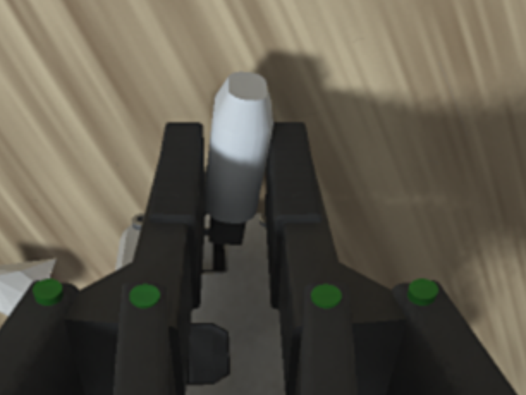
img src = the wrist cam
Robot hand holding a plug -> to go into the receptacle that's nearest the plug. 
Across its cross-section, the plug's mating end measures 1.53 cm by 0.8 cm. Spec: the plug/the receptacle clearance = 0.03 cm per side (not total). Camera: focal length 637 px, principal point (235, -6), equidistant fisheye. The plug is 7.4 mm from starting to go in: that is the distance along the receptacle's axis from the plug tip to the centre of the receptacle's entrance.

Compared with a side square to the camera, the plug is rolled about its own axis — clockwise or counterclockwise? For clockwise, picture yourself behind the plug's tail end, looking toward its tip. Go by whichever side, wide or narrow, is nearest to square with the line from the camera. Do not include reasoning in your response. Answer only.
counterclockwise
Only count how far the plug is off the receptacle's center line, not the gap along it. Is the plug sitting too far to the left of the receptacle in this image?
No
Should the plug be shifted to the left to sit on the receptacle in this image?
Yes
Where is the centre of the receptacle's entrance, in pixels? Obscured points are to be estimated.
(207, 249)
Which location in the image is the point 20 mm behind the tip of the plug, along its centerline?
(236, 156)
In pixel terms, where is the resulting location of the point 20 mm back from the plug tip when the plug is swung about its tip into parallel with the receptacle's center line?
(224, 156)
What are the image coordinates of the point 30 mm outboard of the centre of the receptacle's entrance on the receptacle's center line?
(203, 150)
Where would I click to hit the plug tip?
(225, 224)
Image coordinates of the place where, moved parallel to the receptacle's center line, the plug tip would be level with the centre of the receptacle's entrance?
(225, 246)
